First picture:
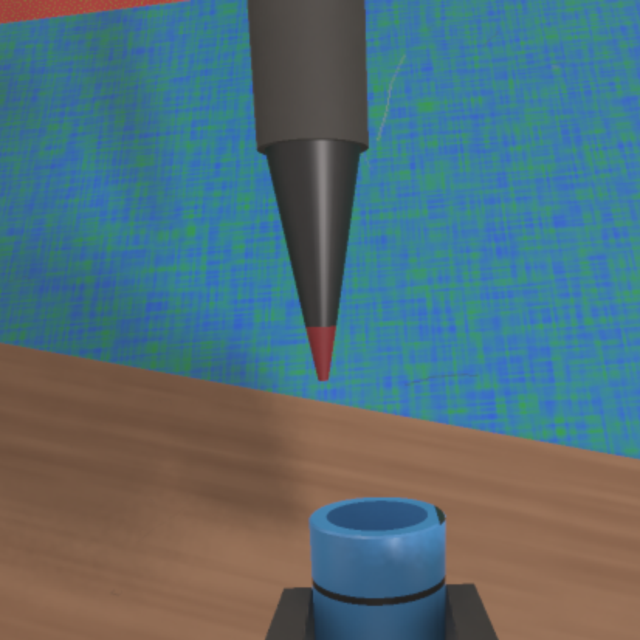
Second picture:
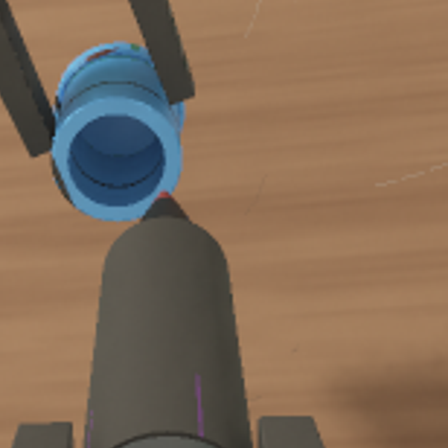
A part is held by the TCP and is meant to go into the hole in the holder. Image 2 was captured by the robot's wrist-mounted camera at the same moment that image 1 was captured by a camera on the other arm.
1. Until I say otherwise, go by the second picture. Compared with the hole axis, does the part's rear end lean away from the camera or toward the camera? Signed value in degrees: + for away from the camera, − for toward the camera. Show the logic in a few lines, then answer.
Leading end at (164, 195)
50 mm back along its center line: (166, 307)
If it were straight, that would be at (170, 318)
The difference has a component of 11.1 px toward the camera
At about 6.56 px/mm, that's 11.1 / 6.56 = 1.7 mm
Its rear end leans asin(1.7 / 50) = 2° that way, so its leading end points away from the camera
So: -2
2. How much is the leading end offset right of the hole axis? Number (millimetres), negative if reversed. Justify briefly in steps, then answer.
Leading end at (164, 195), hole at (116, 161)
Gap along the axis ≈ 25.2 mm
Pushed straight in, it lands at (162, 150)
Its miss has a component of 46.1 px right
Scale that way ≈ 5.17 px/mm
Offset = 46.1 / 5.17 = 8.9 mm
So: 8.9
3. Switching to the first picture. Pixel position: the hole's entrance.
(377, 514)
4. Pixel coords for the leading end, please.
(323, 380)
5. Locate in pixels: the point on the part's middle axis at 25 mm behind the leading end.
(316, 234)
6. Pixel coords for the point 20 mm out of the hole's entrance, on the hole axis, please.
(374, 408)
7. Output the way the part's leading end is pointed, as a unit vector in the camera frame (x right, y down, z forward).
[0.03, 0.97, 0.26]
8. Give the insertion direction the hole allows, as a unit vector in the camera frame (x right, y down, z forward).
[0.03, 0.97, 0.22]
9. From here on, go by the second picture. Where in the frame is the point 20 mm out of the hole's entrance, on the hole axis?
(114, 196)
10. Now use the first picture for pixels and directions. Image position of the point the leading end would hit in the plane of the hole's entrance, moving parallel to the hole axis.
(328, 514)
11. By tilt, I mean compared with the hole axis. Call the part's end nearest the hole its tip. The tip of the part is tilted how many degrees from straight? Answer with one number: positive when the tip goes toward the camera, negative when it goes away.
-2°
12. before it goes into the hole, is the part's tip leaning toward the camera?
no
